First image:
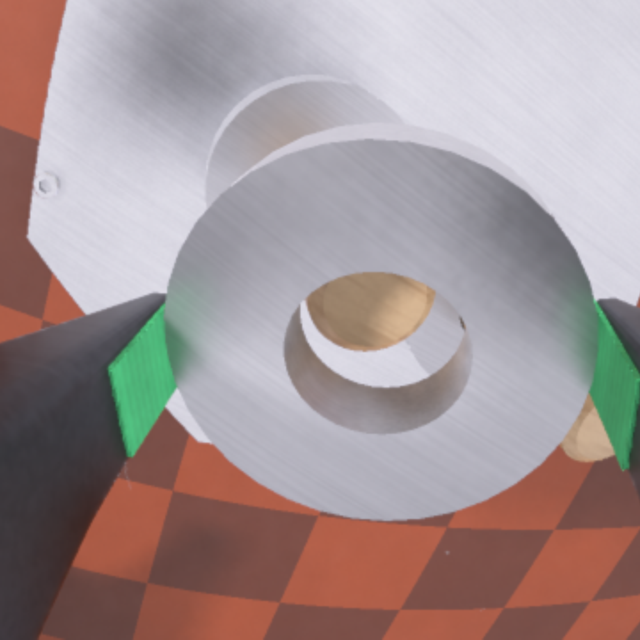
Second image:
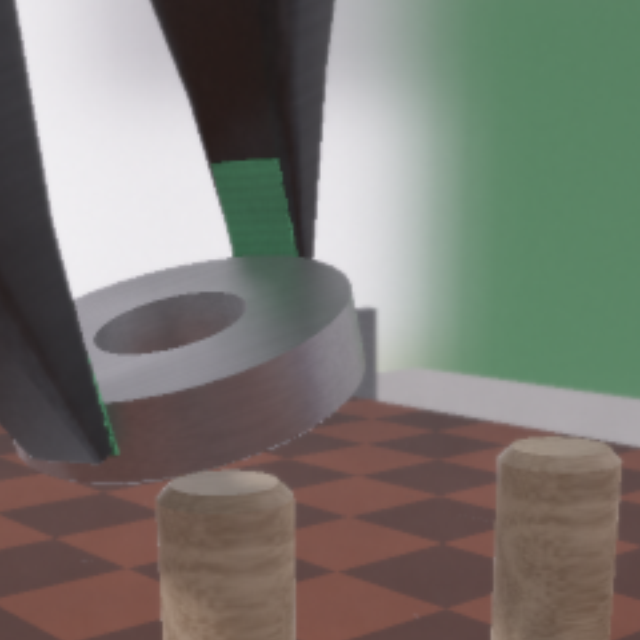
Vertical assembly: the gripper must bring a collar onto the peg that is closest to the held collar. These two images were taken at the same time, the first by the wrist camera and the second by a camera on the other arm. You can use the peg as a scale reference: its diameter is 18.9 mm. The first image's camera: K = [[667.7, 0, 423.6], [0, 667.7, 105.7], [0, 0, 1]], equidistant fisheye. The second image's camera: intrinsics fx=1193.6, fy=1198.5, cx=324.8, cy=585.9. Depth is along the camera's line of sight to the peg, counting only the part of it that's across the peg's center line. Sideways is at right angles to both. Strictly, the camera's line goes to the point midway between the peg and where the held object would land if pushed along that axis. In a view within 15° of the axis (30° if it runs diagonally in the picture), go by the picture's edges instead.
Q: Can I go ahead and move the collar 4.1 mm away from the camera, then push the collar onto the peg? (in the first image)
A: Not yet. Swing the collar's tail end 14.9° right and 9.9° away from the camera, pivoting on its leading end. Then make that move, and push it straight on.
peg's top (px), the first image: (376, 300)
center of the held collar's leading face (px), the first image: (382, 316)
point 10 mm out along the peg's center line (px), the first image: (395, 334)
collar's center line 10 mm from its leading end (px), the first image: (377, 356)
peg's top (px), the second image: (224, 482)
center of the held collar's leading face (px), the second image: (190, 396)
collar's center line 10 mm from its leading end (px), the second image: (171, 325)
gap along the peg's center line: 11.7 mm
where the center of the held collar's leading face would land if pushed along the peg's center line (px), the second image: (194, 482)
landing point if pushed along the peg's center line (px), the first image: (361, 278)

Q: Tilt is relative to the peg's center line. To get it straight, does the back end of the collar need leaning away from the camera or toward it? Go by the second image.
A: Away from the camera

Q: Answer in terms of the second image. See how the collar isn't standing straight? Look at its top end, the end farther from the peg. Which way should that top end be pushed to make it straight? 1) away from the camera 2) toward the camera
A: 1
